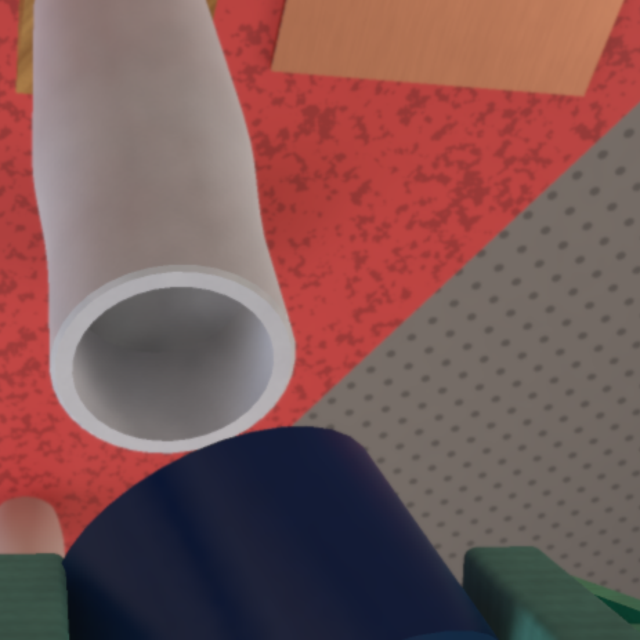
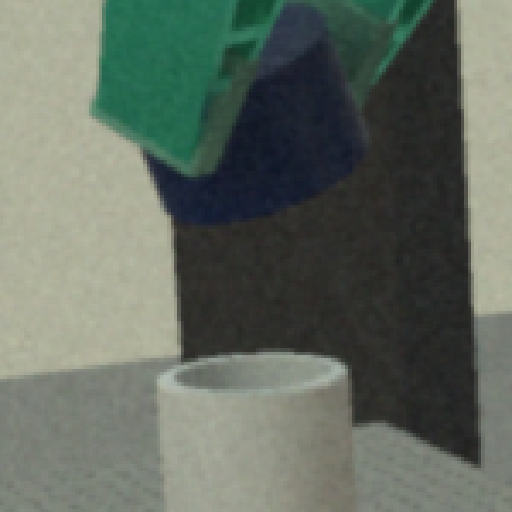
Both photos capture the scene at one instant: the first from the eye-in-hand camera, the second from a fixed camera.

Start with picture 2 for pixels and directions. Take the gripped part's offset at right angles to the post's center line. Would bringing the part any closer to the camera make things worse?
Yes
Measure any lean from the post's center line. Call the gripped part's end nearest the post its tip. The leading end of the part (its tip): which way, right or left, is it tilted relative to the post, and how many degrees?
Right, 16°
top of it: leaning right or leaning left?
left
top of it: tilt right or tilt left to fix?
right
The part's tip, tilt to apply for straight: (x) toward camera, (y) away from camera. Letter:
x
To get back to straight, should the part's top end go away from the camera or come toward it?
Away
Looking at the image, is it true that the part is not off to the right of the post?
No
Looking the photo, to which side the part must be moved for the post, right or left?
Left
